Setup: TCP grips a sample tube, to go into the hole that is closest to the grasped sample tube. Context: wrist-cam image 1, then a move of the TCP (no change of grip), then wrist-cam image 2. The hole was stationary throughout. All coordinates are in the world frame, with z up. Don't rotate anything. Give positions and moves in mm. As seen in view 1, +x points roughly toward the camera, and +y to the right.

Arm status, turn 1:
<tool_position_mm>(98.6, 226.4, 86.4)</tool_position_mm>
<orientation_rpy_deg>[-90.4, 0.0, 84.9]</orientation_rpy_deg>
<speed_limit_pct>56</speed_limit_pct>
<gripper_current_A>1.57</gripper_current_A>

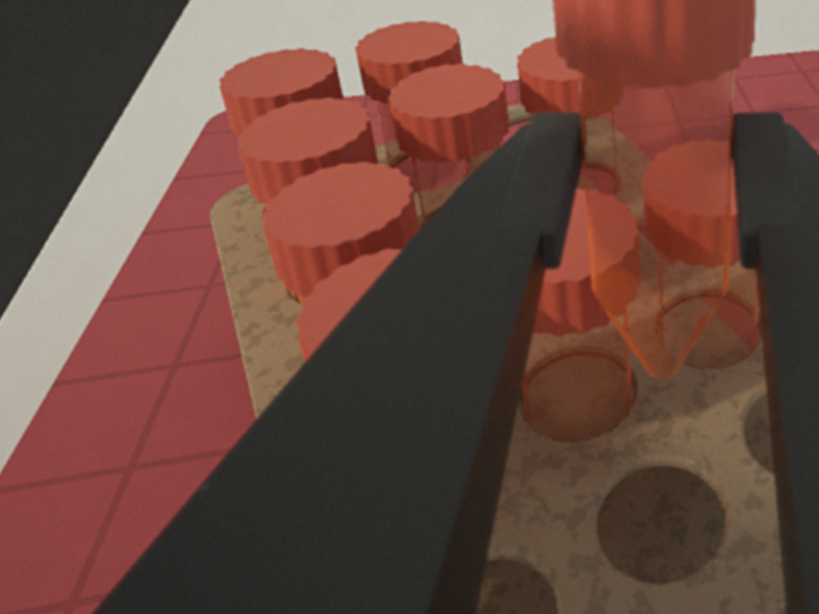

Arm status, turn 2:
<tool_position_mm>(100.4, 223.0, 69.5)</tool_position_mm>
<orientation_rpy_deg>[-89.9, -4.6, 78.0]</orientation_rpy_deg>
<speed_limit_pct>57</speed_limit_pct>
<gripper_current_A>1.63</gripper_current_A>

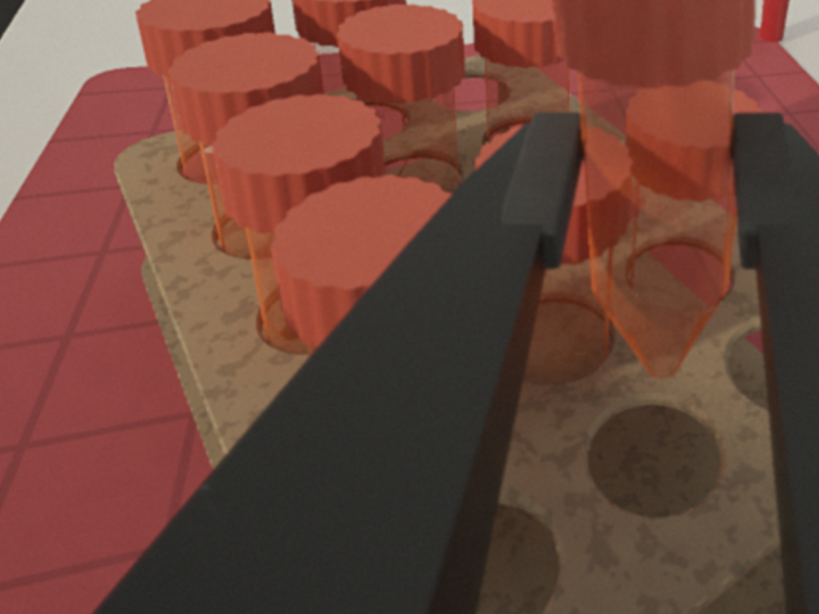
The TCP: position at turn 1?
(98.6, 226.4, 86.4)
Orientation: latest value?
[-89.9, -4.6, 78.0]
